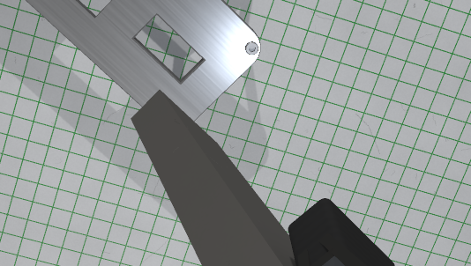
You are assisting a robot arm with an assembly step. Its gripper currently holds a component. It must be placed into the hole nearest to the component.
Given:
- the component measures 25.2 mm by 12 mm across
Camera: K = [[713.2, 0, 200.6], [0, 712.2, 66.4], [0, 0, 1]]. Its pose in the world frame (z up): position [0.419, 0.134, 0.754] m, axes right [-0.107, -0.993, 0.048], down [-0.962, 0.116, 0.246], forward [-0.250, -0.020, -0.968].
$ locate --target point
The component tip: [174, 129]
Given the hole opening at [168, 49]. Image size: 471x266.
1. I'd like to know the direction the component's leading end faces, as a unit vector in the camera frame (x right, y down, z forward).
[-0.24, -0.24, 0.94]
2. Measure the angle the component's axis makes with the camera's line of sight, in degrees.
22 deg
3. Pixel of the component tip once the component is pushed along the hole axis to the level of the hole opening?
[171, 63]
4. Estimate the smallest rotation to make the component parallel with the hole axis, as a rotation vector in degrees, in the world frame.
[-11, 1, 0]
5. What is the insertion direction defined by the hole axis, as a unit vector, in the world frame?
[0.00, 0.00, -1.00]
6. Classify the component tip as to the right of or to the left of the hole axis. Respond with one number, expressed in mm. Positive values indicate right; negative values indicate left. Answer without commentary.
1.1
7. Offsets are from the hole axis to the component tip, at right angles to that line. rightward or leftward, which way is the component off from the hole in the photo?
rightward
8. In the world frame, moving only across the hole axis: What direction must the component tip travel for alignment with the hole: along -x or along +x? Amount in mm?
+x, 6.0 mm
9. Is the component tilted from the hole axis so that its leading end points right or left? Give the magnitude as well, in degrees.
left, 11 deg
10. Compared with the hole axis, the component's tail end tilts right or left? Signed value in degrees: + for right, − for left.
11
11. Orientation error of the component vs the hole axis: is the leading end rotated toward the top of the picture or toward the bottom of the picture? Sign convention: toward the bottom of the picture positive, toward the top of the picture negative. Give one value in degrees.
0
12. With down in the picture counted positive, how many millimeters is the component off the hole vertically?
5.9 mm
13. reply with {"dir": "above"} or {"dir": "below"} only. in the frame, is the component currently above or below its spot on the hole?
{"dir": "below"}
